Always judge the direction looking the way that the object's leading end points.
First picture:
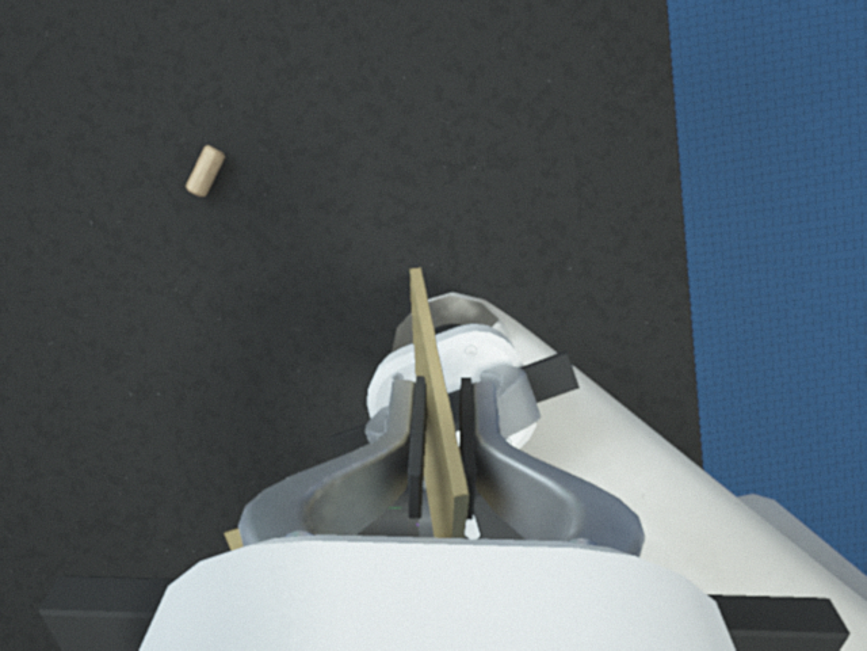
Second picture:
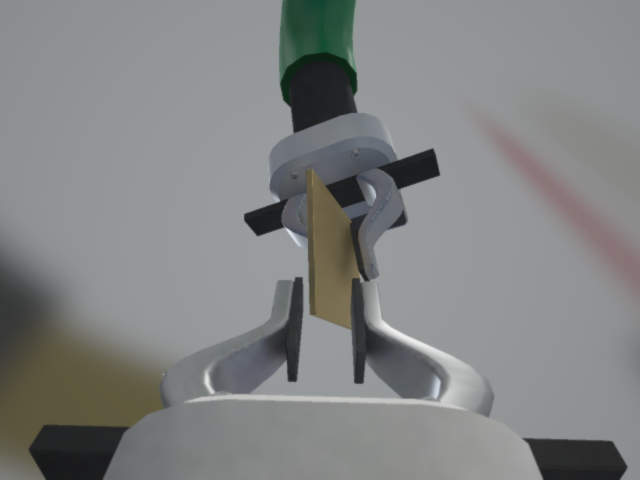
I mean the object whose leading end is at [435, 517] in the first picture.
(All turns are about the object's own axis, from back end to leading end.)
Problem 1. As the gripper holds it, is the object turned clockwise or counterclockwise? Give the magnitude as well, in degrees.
counterclockwise, 11 degrees

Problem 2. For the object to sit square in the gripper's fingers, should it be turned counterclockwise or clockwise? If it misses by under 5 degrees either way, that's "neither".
clockwise
